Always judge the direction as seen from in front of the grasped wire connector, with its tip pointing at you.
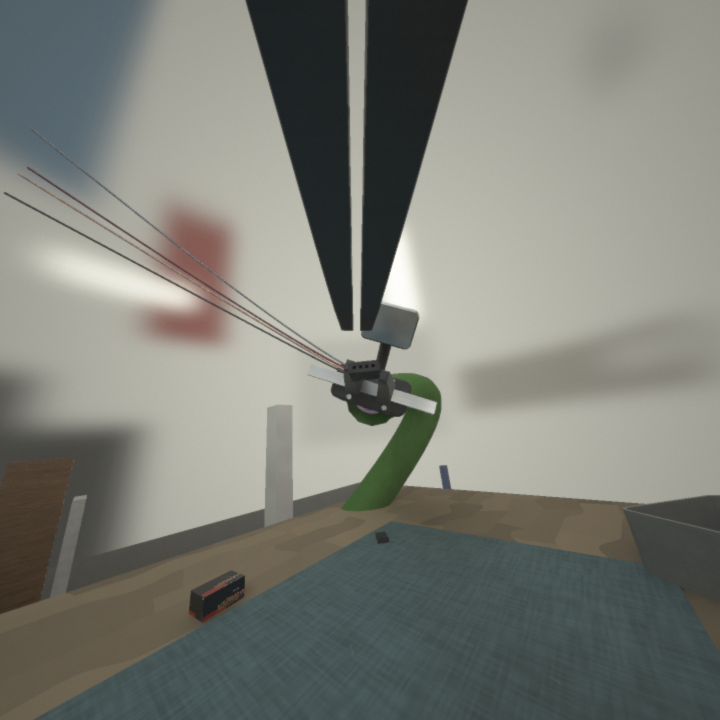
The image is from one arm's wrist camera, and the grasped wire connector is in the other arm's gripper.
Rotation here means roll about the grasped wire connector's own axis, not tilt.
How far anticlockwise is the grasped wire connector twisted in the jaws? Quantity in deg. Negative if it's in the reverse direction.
23
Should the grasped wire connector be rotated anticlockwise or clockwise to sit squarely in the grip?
clockwise
